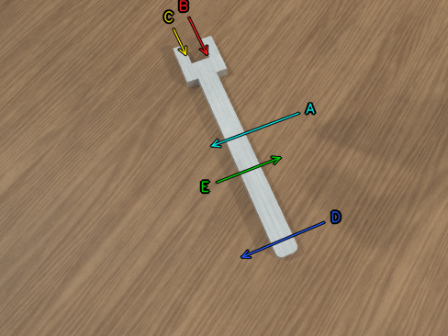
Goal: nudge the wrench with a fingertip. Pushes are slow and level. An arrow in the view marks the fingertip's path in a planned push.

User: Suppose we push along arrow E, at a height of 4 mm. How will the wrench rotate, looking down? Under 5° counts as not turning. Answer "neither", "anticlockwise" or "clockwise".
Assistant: anticlockwise
